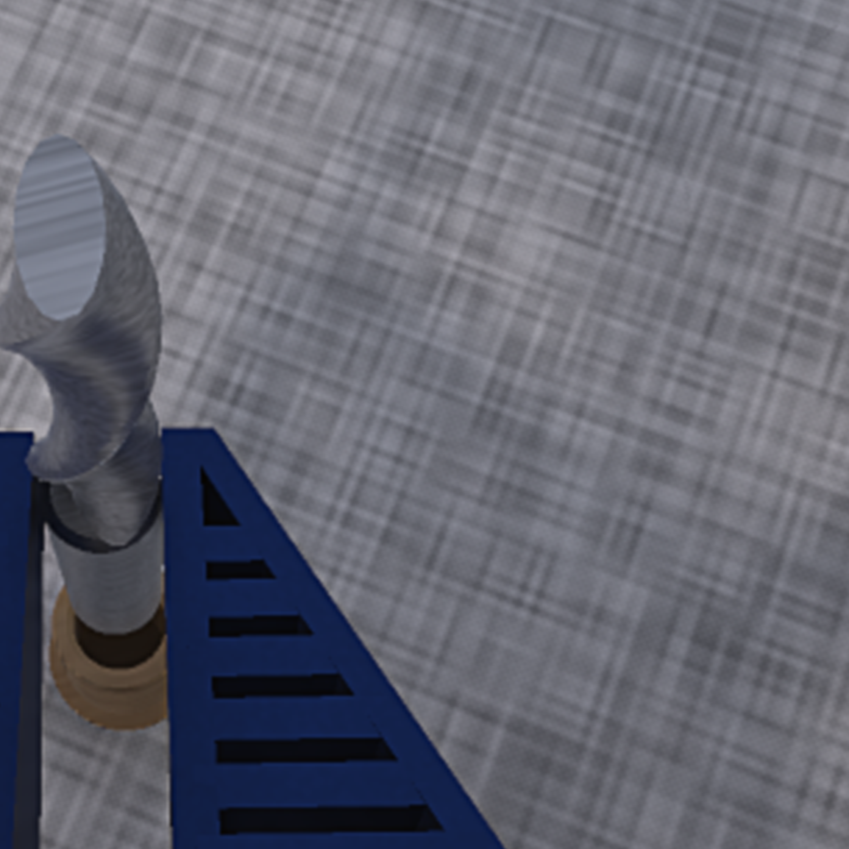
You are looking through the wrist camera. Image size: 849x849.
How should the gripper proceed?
It's lined up and straight, so guide it straight in.
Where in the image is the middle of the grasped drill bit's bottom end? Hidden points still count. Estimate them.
(115, 589)
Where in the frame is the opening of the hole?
(119, 622)
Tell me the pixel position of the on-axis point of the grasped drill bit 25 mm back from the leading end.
(106, 531)
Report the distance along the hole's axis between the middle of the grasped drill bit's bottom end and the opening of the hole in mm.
Unclear from nearly end-on: roughly 7 to 25 mm. A look from the side would settle it.
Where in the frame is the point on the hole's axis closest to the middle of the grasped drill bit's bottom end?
(114, 591)
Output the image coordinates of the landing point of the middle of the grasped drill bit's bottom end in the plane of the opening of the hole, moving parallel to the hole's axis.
(120, 619)
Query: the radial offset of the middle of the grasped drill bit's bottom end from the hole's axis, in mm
0.3
